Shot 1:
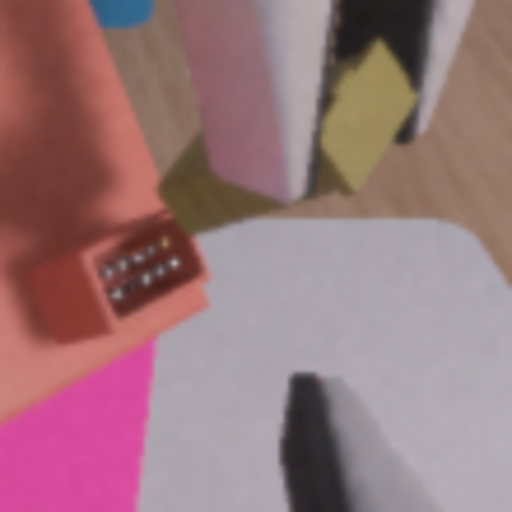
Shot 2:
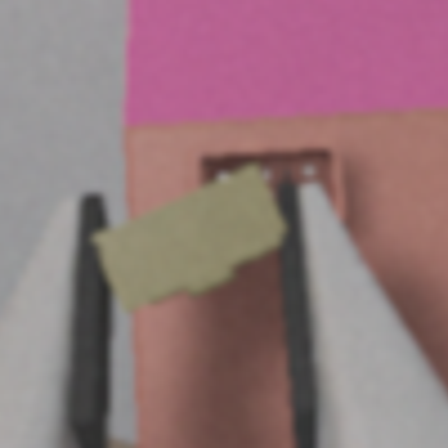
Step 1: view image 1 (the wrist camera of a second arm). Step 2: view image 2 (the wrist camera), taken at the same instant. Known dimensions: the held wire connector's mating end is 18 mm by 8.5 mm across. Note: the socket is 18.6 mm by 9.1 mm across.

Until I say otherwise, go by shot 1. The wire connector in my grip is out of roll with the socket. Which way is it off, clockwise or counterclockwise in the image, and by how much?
Counterclockwise, by 20.8°.
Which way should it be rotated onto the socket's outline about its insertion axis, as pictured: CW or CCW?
CW
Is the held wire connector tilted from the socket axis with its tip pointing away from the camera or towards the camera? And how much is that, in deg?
0.3° away
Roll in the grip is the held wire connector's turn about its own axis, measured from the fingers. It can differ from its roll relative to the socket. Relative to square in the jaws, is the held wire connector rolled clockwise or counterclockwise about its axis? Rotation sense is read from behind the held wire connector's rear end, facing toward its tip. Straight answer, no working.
Counterclockwise
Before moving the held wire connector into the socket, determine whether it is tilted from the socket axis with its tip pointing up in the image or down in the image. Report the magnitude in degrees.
0.2° down
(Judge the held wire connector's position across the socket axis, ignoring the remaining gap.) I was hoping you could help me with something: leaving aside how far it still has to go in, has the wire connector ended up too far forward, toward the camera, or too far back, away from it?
back
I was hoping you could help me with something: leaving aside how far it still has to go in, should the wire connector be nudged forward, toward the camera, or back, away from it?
forward
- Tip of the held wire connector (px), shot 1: [201, 174]
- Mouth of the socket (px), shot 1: [150, 266]
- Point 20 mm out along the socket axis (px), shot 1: [259, 233]
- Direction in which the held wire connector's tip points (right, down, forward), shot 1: [-0.62, 0.17, 0.77]
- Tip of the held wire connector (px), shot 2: [200, 248]
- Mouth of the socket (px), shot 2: [267, 183]
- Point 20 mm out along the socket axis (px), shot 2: [269, 168]
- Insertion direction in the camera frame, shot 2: [-0.01, 0.14, 0.99]
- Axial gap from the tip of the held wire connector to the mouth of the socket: 6 mm
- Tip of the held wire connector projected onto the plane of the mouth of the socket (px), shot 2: [202, 250]
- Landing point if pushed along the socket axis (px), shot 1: [170, 185]
